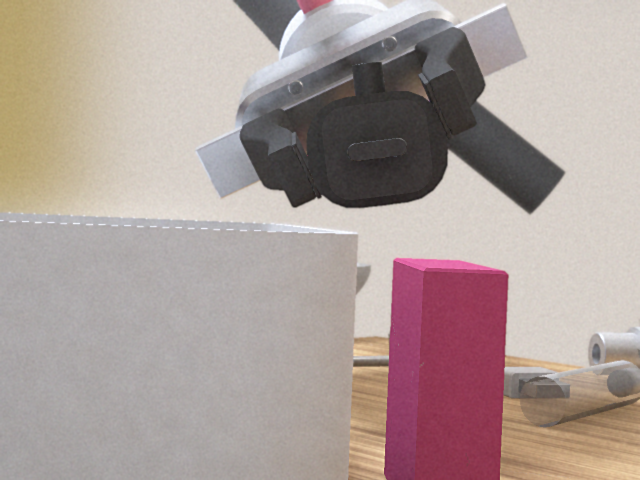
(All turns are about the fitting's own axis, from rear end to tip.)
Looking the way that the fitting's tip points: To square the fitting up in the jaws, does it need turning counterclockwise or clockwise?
clockwise
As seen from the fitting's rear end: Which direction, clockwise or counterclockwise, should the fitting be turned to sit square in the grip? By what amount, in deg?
17° clockwise
